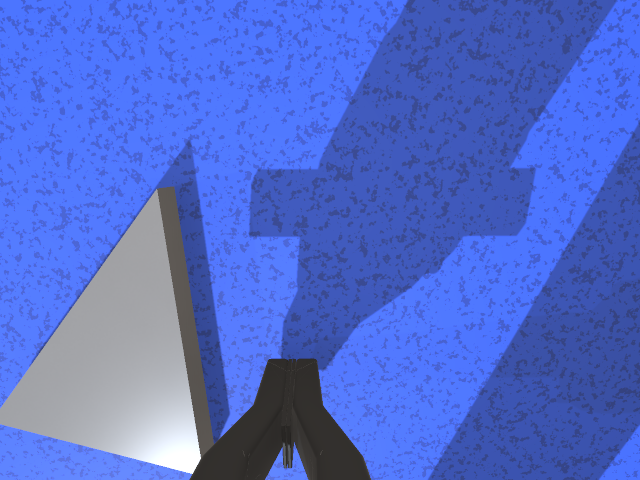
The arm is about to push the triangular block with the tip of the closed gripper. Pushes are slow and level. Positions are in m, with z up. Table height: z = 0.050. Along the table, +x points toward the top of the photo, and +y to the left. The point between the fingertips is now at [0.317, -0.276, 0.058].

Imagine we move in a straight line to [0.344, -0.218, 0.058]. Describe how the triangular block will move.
It slides, and turns counterclockwise by about 25° (seen from above).
